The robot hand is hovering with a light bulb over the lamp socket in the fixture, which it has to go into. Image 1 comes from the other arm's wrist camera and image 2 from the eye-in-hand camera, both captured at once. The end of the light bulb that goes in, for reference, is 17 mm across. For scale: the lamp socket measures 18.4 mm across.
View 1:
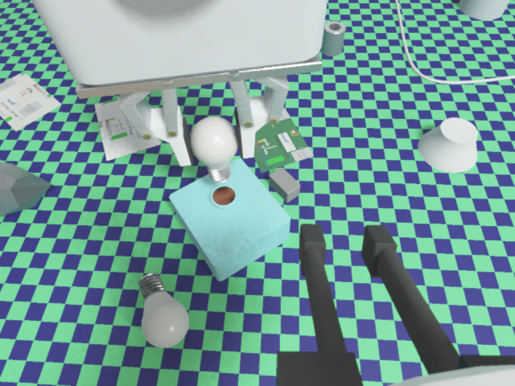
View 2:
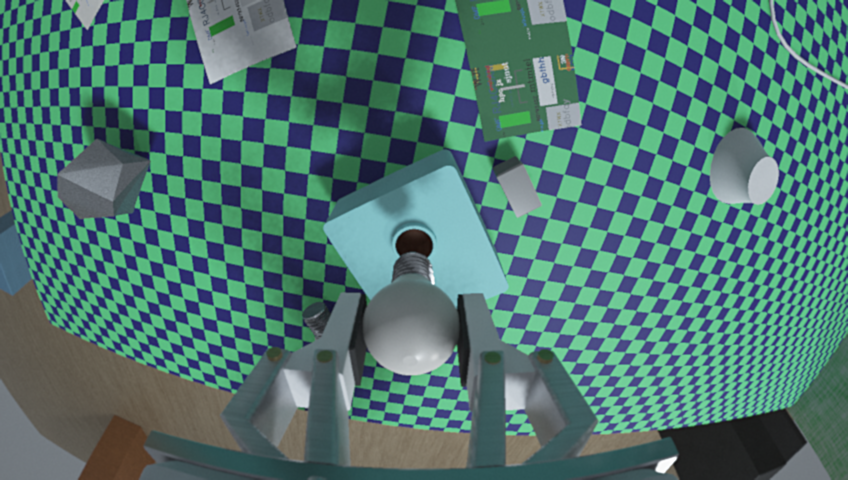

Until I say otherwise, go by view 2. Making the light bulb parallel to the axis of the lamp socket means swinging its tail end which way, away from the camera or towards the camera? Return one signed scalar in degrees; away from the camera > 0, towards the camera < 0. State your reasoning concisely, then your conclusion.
If it were straight, the light bulb would be seen about 32° from end-on
It's seen about 32° from end-on
Its tail end leans 32 - 32 = 0°
Answer: 0
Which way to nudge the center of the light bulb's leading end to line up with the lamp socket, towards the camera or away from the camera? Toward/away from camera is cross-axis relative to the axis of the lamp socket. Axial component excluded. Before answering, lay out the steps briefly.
View 2: leading end at (412, 269), lamp socket at (414, 246)
View 1: leading end at (220, 174), lamp socket at (223, 195)
Let g be the gap along the axis, d the offset away from view 2's camera, and s the offset to the right in view 2
s ≈ -0.1 mm
In view 2 it looks 9.6 mm out along the axis: 0.48 g + 0.88 d = 9.6
In view 1 it looks 16.0 mm out along the axis: 0.57 g - 0.82 d - 0.1 s = 16.0
Solving: g = 24.5 mm, d = -2.5 mm
Answer: Away
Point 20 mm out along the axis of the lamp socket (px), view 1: (221, 180)
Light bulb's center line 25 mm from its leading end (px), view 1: (216, 152)
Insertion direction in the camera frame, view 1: [0.03, 0.56, 0.83]
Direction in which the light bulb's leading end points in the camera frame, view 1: [0.02, 0.57, 0.82]
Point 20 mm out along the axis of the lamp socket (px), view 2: (413, 268)
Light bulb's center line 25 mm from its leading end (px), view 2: (411, 305)
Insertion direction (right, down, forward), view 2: [0.00, -0.46, 0.89]
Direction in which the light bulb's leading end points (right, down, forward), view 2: [-0.01, -0.46, 0.89]
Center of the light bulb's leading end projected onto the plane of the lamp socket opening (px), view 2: (414, 241)
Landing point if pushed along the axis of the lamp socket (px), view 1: (223, 193)
